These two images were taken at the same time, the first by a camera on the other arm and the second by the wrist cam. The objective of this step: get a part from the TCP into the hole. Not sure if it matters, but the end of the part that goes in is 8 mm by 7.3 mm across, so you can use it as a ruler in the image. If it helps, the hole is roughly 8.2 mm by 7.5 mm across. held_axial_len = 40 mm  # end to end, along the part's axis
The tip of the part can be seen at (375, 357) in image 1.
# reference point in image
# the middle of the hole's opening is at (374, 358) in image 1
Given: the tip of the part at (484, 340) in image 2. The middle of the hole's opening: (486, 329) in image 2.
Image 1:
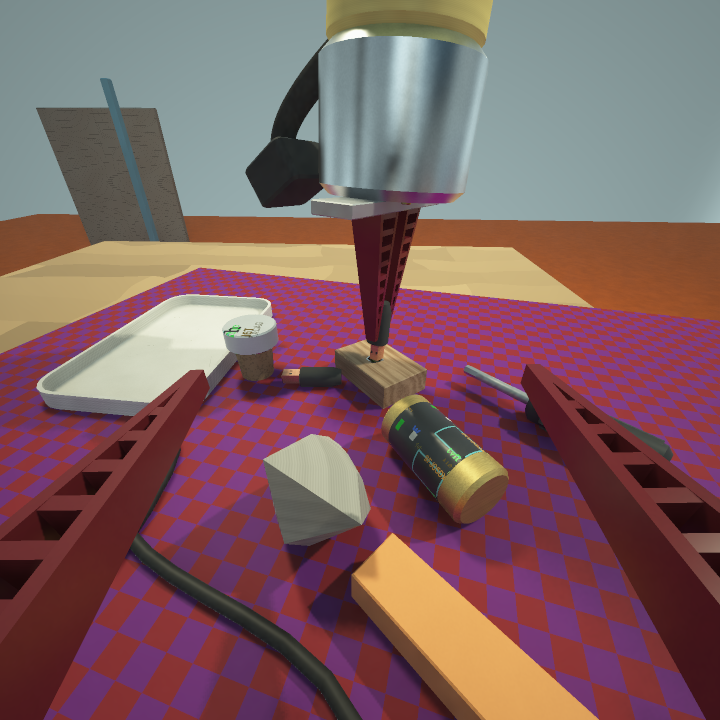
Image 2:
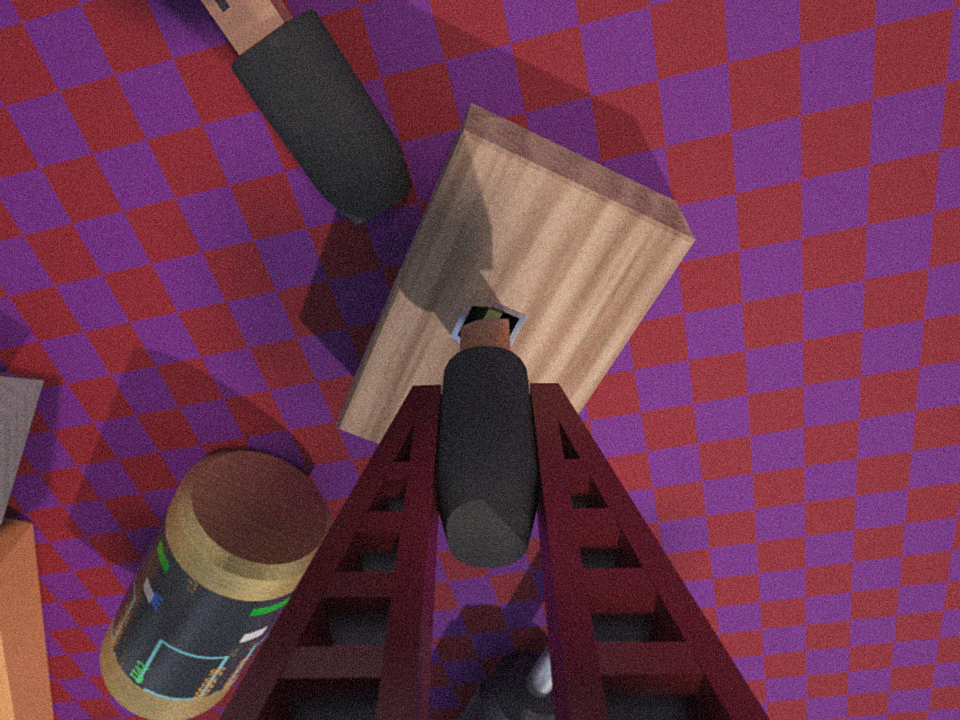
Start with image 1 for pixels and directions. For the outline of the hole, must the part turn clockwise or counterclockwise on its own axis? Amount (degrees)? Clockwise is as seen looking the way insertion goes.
25° clockwise
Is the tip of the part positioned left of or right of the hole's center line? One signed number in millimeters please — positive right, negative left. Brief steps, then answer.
Tip at (375, 357), hole at (374, 358)
Gap along the axis ≈ 1.4 mm
Pushed straight in, it lands at (375, 359)
Its miss has a component of 1.4 px right
Scale that way ≈ 1.46 px/mm
Offset = 1.4 / 1.46 = 1.0 mm
=> 1.0
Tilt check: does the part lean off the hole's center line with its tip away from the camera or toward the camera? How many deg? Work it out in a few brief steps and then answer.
If it were straight, the part would be seen about 58° from end-on
It's seen about 61° from end-on
Its tail end leans 61 - 58 = 3° away from the camera, so its tip points toward the camera
=> 3° toward
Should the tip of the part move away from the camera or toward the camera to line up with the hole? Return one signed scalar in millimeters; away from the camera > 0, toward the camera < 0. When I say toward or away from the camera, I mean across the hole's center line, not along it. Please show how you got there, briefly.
Image 1: tip at (375, 357), hole at (374, 358)
Image 2: tip at (484, 340), hole at (486, 329)
Let g be the gap along the axis, d the offset away from image 1's camera, and s the offset to the right in image 1
s ≈ 0.9 mm
In image 1 it looks 0.8 mm out along the axis: 0.85 g + 0.53 d = 0.8
In image 2 it looks -0.1 mm across the axis (right is positive): 0.85 d + 0.52 s = -0.1
Solving: g = 1.4 mm, d = -0.7 mm
=> 0.7
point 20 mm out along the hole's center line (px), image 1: (375, 332)
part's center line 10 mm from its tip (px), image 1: (376, 344)
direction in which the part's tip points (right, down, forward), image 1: [-0.06, 0.87, 0.50]
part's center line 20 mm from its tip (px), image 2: (486, 421)
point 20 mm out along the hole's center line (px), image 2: (479, 404)
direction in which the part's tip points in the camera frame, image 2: [0.00, -0.57, 0.82]
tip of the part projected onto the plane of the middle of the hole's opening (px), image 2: (485, 336)
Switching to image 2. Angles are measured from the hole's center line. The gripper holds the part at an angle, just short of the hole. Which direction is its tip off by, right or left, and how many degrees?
Left, 4 degrees
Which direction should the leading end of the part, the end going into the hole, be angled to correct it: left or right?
right
